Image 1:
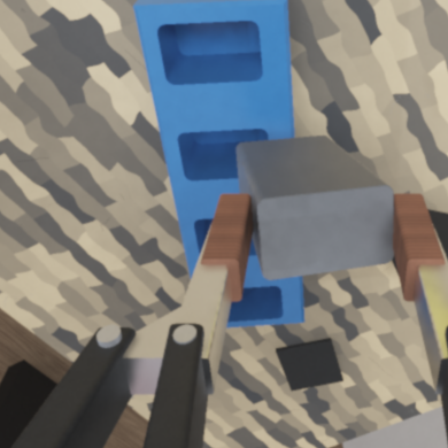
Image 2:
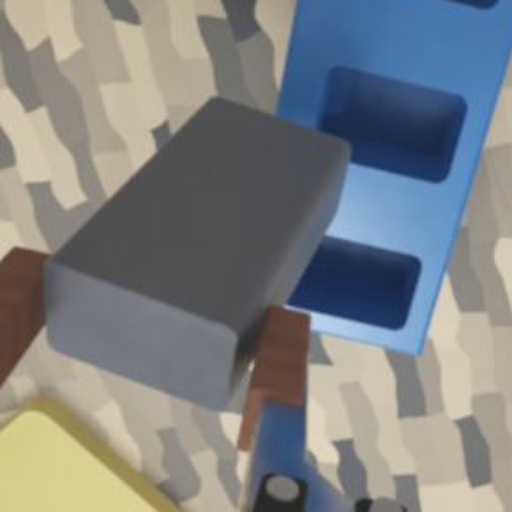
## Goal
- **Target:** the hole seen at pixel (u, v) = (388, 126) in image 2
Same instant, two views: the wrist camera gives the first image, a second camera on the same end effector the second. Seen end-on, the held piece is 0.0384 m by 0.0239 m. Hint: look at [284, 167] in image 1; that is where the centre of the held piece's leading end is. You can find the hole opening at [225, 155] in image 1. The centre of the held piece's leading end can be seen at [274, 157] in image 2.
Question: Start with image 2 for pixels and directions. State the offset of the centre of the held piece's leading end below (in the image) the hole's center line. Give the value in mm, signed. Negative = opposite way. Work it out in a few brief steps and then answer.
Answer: Tip at [274, 157], hole at [388, 126]
Gap along the axis ≈ 27.1 mm
Pushed straight in, it lands at [287, 134]
Its miss has a component of 9.8 px down in the image
Scale that way ≈ 3.51 px/mm
Offset = 9.8 / 3.51 = 2.8 mm
So: 2.8
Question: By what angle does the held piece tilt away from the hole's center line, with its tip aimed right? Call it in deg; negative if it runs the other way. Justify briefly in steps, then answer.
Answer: Tip at [274, 157]
50 mm back along its center line: [189, 270]
If it were straight, that would be at [238, 218]
The difference has a component of 56.8 px left
At about 4.88 px/mm, that's 56.8 / 4.88 = 11.6 mm
Its rear end leans asin(11.6 / 50) = 13° that way, so its tip points right
So: 13
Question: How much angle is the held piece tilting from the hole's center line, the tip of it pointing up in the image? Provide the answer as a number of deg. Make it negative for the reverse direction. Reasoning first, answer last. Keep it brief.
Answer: Tip at [274, 157]
50 mm back along its center line: [189, 270]
If it were straight, that would be at [238, 218]
The difference has a component of 58.5 px down in the image
At about 4.65 px/mm, that's 58.5 / 4.65 = 12.6 mm
Its rear end leans asin(12.6 / 50) = 15° that way, so its tip points up in the image
So: 15
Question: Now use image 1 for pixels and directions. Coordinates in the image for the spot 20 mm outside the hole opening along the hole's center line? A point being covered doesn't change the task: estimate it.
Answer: [221, 179]
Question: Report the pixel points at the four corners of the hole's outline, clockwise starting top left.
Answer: [176, 133], [267, 128], [271, 176], [185, 181]
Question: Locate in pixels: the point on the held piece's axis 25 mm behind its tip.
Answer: [296, 184]
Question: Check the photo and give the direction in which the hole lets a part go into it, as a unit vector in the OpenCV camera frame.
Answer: [-0.06, -0.53, 0.85]
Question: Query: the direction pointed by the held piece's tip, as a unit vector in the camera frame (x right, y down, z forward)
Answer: [-0.22, -0.23, 0.95]
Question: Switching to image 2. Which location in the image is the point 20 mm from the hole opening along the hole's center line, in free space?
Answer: [388, 141]
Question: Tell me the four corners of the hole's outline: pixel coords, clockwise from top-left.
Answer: [328, 62], [471, 97], [445, 186], [309, 153]
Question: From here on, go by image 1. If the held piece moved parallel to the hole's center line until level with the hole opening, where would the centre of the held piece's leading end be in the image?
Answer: [284, 134]
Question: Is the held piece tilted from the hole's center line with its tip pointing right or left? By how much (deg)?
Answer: left, 7°
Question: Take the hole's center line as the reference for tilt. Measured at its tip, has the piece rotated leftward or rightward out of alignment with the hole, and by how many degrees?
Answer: Leftward, 7°
